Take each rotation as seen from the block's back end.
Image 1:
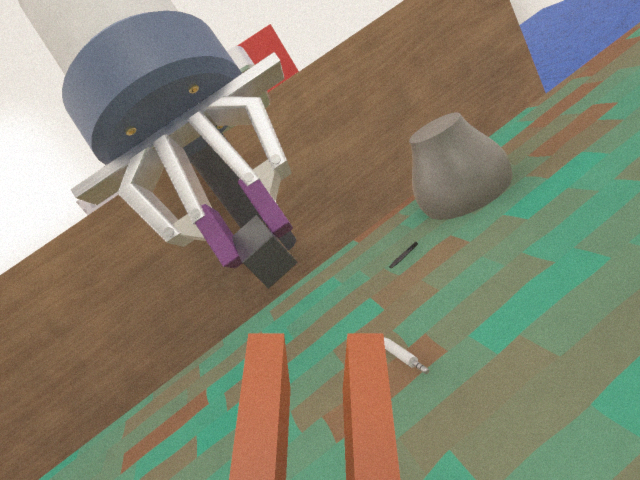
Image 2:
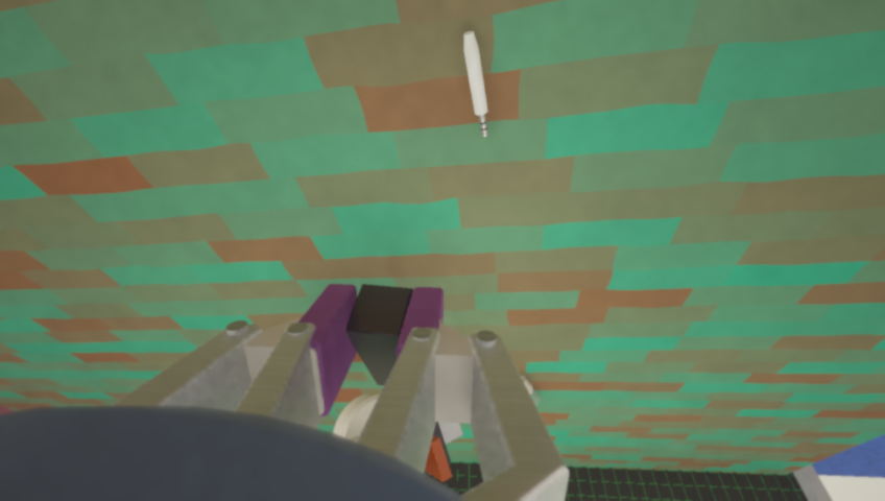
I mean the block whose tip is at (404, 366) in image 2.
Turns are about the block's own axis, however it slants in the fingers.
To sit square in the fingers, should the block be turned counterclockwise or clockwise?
Counterclockwise
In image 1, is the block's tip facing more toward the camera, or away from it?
Toward
